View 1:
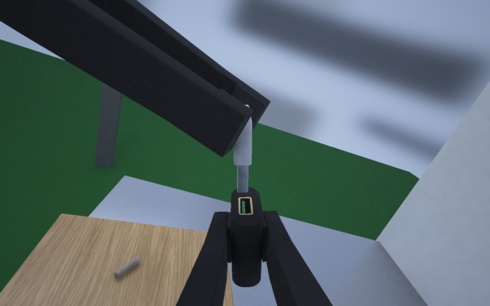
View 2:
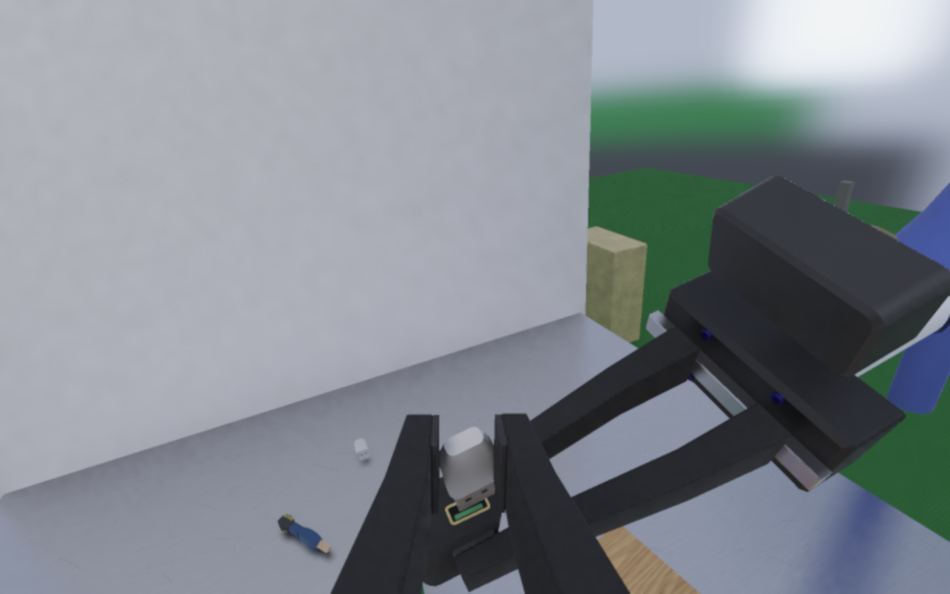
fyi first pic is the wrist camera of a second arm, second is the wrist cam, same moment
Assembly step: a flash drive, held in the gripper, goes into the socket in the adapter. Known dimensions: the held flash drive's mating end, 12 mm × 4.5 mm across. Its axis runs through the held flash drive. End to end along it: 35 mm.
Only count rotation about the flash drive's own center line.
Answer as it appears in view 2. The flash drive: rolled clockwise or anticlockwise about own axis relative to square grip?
Anticlockwise
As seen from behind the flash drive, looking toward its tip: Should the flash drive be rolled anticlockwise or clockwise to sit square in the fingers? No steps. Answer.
Clockwise
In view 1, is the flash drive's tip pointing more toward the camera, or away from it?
Away
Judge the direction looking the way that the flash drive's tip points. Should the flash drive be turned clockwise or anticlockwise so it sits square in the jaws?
Clockwise
